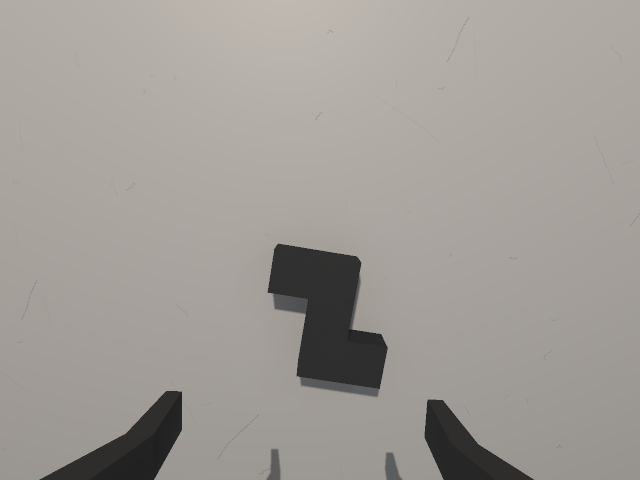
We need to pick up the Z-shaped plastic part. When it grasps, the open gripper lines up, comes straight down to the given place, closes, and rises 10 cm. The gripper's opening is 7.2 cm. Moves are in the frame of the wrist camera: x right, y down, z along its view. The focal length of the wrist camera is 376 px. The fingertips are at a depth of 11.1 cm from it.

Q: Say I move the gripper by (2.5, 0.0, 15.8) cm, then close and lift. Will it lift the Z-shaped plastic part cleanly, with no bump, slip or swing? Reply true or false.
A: true
